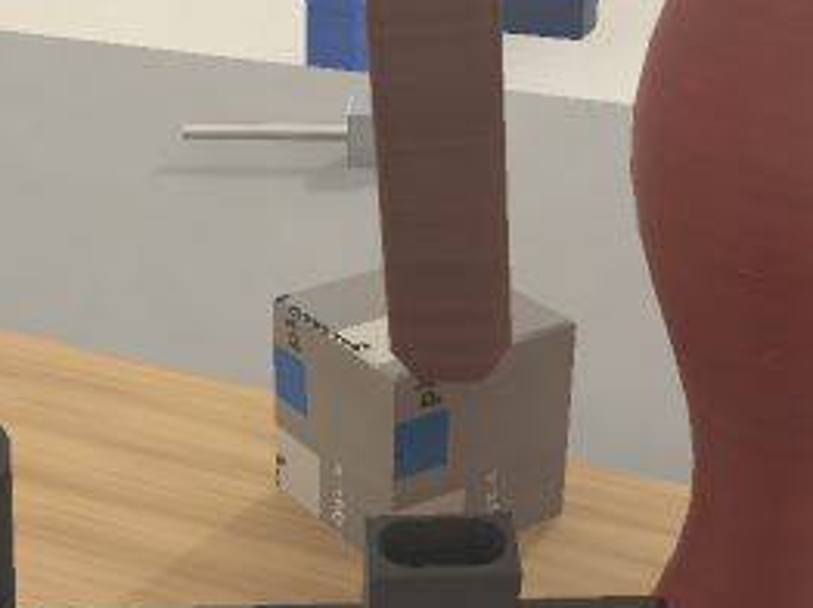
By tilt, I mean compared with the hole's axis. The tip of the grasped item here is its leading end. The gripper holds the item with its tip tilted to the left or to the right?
The tip is tilted to the right.
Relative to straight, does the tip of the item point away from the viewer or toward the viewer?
toward
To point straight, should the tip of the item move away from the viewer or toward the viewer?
away
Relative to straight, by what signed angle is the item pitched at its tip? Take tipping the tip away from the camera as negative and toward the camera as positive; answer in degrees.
+9.7°
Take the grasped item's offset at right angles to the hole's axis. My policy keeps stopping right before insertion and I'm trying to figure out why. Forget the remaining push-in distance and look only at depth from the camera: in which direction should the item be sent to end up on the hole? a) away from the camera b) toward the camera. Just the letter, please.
b
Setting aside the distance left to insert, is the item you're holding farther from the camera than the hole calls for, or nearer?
Farther
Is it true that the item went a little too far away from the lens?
Yes
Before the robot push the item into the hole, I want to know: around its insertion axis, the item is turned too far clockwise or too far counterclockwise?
Too far clockwise
